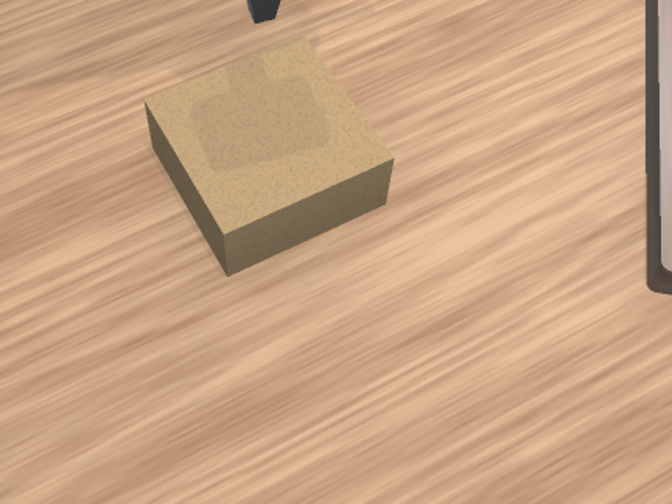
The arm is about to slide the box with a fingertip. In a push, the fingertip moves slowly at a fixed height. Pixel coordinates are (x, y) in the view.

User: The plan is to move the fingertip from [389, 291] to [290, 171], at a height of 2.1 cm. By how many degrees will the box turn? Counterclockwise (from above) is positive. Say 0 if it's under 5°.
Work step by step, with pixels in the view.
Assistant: In the view, it goes mostly up.
The center of mass is at [266, 152]. Projected to the push's height, it's at [266, 144].
The push's line passes through the center of mass.
Pushing up, through the center of mass, slides it with almost no turn.
Answer: 0
